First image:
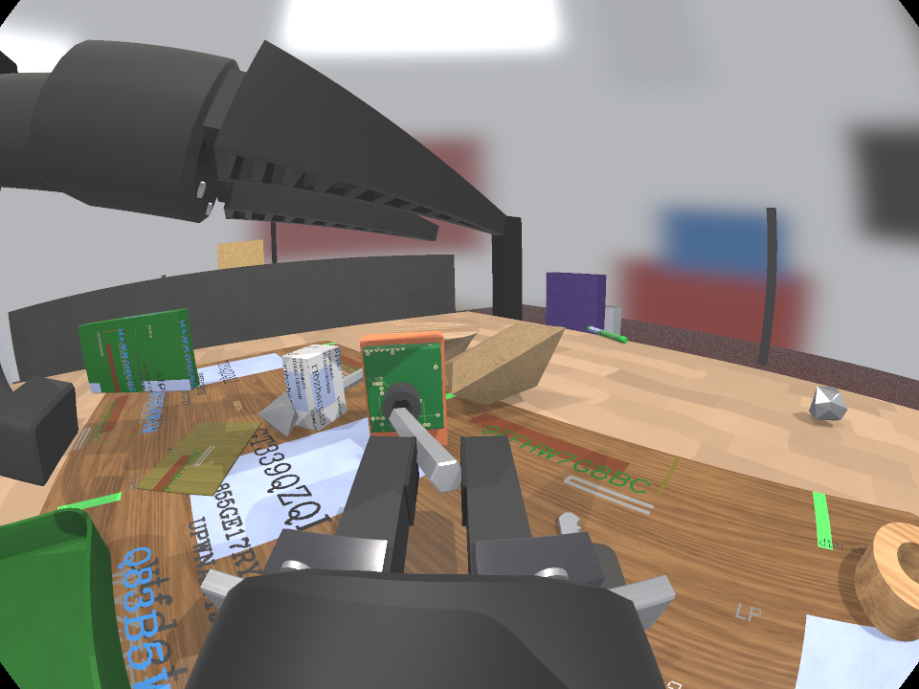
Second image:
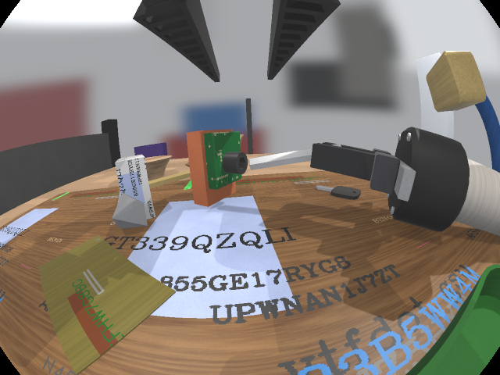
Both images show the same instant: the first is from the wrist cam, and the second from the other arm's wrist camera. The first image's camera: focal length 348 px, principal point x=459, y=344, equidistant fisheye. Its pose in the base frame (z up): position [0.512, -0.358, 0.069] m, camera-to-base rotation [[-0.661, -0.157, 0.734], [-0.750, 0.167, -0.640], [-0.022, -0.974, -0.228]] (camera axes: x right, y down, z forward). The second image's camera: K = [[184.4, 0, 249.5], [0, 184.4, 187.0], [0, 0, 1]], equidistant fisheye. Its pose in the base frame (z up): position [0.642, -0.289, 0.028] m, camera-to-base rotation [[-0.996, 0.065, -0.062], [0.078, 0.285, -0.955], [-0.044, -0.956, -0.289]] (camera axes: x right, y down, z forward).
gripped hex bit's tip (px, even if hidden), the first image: x=399, y=417
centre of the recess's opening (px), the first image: x=401, y=409
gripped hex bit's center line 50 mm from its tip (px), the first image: x=430, y=455
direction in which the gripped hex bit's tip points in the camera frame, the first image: [-0.34, -0.03, 0.94]
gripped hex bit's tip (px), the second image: x=250, y=164
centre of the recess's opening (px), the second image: x=242, y=163
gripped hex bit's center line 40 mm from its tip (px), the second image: x=303, y=155
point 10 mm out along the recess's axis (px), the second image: x=253, y=163
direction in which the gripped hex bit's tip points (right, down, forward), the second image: [-0.94, 0.13, 0.33]
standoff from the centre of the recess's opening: 8.0 mm
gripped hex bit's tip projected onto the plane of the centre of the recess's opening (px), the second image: x=241, y=163
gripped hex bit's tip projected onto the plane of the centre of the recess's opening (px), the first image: x=400, y=410

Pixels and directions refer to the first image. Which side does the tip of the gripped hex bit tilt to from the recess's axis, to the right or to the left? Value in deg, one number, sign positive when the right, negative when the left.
-11

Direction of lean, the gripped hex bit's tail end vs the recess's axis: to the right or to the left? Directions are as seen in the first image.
right

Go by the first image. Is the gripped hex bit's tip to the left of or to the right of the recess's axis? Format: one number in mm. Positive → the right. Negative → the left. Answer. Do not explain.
-0.7

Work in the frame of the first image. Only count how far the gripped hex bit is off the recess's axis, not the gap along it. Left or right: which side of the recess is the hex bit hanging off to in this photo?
left

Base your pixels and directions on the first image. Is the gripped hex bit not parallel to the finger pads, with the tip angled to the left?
yes

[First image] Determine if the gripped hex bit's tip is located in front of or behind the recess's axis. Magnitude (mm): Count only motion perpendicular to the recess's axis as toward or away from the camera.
behind, 0.4 mm

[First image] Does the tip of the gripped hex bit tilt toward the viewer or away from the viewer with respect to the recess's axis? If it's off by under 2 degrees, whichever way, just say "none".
away

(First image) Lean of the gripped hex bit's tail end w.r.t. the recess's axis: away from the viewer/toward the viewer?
toward

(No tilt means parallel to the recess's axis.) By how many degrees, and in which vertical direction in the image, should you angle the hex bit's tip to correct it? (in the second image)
12° up

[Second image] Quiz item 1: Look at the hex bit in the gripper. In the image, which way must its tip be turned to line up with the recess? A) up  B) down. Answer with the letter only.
A
